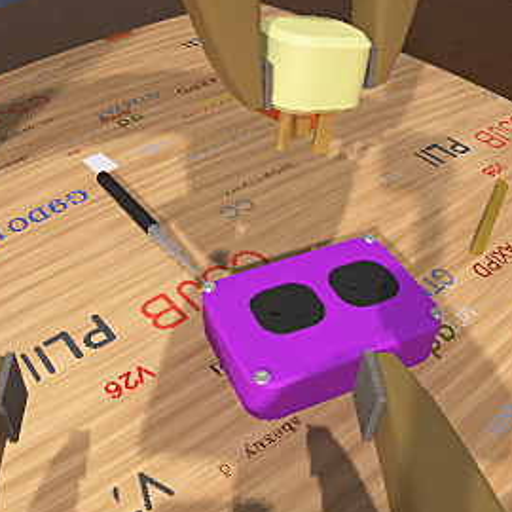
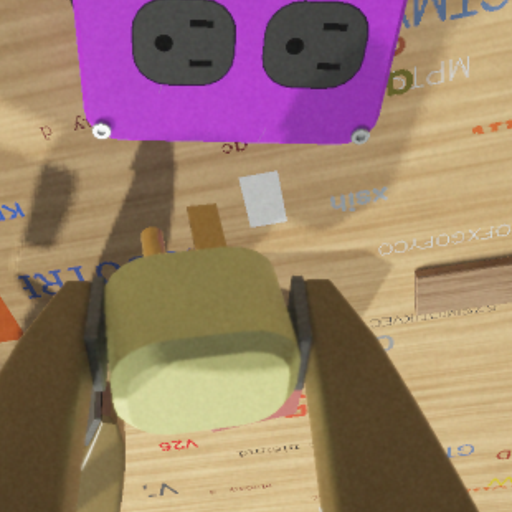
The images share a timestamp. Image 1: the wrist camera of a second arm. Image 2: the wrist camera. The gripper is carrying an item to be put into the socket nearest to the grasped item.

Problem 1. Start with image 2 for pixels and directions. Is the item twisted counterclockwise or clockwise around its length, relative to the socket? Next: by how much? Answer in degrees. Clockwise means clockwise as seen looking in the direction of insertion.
2.0° counterclockwise
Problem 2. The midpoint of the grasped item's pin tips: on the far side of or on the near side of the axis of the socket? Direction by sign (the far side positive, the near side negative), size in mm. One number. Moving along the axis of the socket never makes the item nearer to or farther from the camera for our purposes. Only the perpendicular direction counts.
1.7
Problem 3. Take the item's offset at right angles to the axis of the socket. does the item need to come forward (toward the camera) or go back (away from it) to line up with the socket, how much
forward, 1.7 mm
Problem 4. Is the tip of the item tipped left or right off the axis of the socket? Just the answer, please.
Left
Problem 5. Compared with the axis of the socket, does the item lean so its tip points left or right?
Left
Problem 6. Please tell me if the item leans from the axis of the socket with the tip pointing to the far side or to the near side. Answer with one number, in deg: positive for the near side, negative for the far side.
0.1
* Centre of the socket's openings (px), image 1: (287, 307)
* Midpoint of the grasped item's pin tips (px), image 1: (296, 146)
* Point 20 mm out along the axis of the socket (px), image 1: (289, 272)
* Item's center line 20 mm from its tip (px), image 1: (305, 93)
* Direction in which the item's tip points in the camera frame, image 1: [-0.06, 0.70, 0.72]
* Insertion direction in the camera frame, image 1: [0.08, 0.66, 0.75]
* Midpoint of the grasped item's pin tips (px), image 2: (178, 230)
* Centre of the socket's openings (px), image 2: (183, 43)
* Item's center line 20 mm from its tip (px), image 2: (190, 298)
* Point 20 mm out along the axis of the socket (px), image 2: (182, 79)
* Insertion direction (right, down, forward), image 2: [0.00, -0.71, 0.70]
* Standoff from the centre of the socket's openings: 79.0 mm
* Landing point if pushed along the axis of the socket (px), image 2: (183, 49)
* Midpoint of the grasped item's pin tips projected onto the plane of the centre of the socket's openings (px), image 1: (289, 309)
